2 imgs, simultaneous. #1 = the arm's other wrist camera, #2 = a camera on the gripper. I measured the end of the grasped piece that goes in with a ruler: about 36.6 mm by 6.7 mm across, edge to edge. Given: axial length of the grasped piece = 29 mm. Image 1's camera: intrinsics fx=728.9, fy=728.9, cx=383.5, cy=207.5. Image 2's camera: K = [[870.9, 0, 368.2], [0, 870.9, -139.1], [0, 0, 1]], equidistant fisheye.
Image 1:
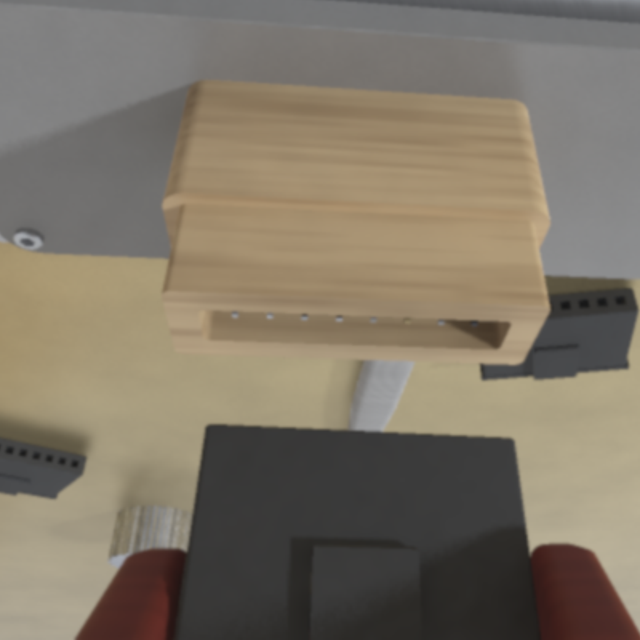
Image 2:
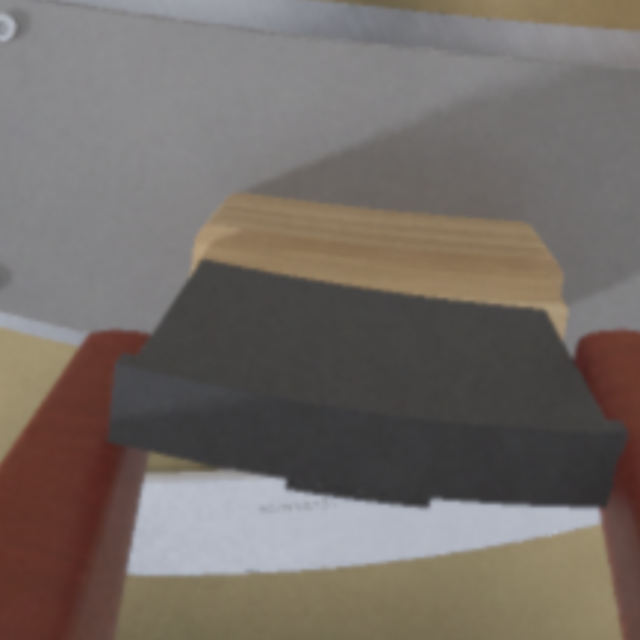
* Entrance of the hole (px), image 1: [356, 331]
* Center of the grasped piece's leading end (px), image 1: [361, 441]
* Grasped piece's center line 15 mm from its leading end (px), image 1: [360, 577]
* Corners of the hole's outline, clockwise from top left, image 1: [197, 309], [513, 321], [499, 350], [203, 340]
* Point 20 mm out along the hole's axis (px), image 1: [355, 501]
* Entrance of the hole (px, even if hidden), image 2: [373, 347]
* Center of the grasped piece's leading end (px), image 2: [369, 316]
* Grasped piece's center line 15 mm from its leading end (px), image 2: [368, 376]
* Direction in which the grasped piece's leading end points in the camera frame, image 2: [0.01, 0.14, 0.99]
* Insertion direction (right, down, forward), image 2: [0.01, 0.16, 0.99]
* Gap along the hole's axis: 10.5 mm
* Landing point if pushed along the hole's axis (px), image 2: [370, 285]
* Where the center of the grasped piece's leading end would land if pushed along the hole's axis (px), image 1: [361, 361]
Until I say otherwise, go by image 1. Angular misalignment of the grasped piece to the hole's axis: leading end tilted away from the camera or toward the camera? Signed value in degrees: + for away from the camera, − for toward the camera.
1
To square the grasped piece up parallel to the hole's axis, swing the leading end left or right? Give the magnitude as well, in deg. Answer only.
0 deg
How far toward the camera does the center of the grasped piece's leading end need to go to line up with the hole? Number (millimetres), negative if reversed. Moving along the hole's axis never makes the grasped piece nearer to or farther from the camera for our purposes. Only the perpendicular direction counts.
7.9
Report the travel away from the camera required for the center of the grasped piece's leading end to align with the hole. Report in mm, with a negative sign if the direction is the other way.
-7.9
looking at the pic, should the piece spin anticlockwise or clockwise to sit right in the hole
anticlockwise
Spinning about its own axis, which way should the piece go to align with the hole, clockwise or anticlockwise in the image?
It should go anticlockwise.
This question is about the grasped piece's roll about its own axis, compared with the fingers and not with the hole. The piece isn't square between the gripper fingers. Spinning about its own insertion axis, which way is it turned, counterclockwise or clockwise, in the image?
clockwise
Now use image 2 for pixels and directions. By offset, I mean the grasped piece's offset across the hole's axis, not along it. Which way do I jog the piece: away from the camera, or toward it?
away
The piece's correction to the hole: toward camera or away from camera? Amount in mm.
Away from camera, 7.9 mm.
